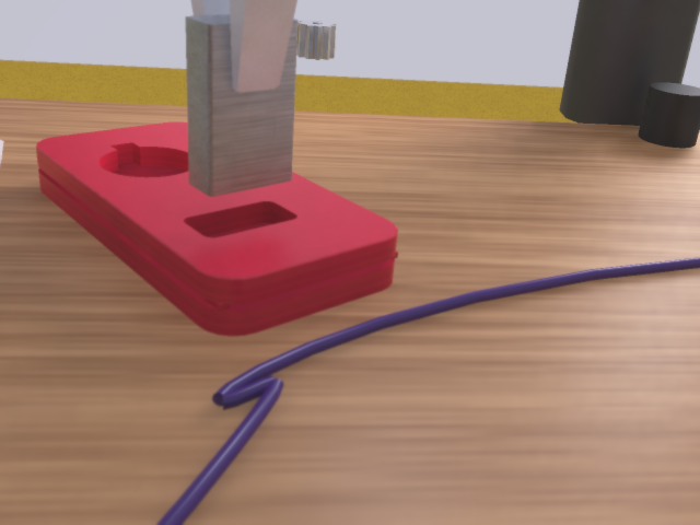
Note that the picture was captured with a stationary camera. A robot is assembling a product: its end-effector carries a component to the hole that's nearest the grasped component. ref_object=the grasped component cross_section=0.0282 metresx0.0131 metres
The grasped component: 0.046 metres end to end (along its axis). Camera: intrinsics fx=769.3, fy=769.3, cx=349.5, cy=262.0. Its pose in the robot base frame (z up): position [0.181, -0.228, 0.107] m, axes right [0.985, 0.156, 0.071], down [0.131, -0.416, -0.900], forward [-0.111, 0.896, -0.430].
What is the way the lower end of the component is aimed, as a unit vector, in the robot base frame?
[0.00, 0.00, -1.00]
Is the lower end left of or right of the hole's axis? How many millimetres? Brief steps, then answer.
Lower end at (241, 181), hole at (241, 218)
Gap along the axis ≈ 11.5 mm
Pushed straight in, it lands at (240, 218)
Its miss has a component of 0.6 px left
Scale that way ≈ 3.37 px/mm
Offset = 0.6 / 3.37 = 0.2 mm
Answer: 0.2 mm left
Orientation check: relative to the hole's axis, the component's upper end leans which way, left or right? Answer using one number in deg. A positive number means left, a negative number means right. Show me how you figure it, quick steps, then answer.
Lower end at (241, 181)
20 mm back along its center line: (241, 114)
If it were straight, that would be at (242, 114)
The difference has a component of 0.1 px left
At about 3.58 px/mm, that's 0.1 / 3.58 = 0.0 mm
Its upper end leans asin(0.0 / 20) = 0° that way
Answer: 0
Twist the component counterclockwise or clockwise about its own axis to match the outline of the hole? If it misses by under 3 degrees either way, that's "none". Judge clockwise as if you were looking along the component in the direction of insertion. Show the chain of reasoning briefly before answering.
Across its lower end, its midline runs from (198, 190) to (280, 174)
Matched to the hole, that would run from (198, 190) to (280, 174)
So it's rolled about 0°
Answer: none
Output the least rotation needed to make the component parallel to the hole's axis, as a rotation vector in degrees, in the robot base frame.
[0, 0, 0]
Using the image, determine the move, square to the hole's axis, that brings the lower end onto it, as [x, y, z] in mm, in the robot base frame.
[0.2, 0.0, 0.0]
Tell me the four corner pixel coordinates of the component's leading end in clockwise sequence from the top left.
(187, 183), (268, 167), (293, 180), (210, 197)
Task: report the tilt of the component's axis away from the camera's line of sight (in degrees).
70
